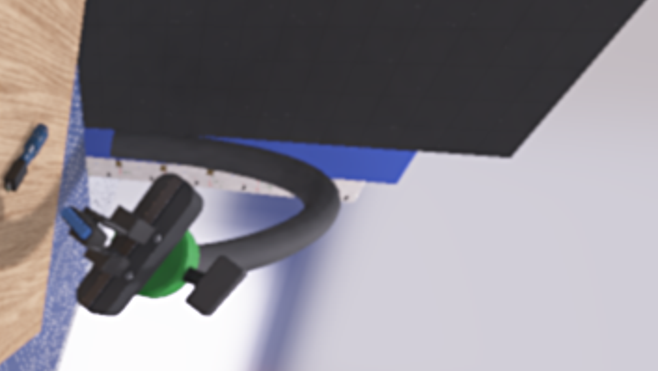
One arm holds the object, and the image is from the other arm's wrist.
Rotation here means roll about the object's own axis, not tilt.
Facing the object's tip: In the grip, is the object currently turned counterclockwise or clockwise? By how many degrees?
Clockwise, 8°
